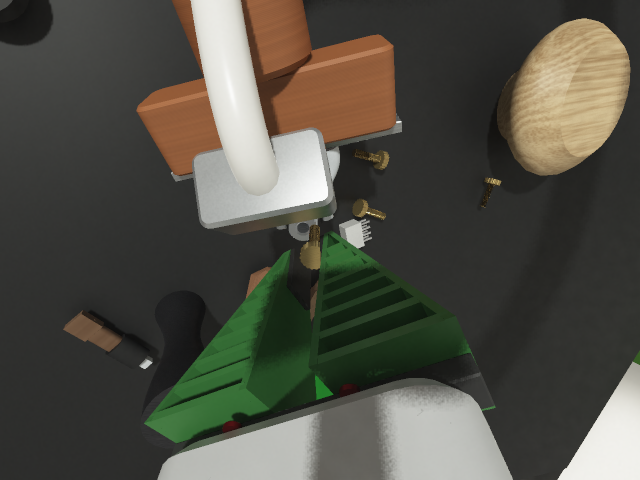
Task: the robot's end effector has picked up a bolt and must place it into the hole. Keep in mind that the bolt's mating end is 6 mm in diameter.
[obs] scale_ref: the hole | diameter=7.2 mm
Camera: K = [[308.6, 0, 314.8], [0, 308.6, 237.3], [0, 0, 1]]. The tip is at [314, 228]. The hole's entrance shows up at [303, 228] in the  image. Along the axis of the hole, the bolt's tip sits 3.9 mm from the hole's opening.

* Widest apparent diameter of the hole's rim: 12 px
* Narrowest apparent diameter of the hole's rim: 11 px
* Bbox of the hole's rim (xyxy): [296, 223, 309, 234]
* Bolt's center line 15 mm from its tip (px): [314, 243]
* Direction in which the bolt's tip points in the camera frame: [0.00, -0.54, 0.84]
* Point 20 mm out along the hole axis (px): [301, 248]
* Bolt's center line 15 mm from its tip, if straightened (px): [314, 243]
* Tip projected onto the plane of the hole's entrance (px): [314, 225]

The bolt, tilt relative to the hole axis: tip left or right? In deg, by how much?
0°

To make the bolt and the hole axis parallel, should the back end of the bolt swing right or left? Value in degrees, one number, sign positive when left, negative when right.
0

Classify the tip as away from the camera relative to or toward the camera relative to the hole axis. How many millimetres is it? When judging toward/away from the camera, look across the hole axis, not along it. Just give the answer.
2.7 mm toward

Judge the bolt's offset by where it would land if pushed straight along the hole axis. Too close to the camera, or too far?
Too close.
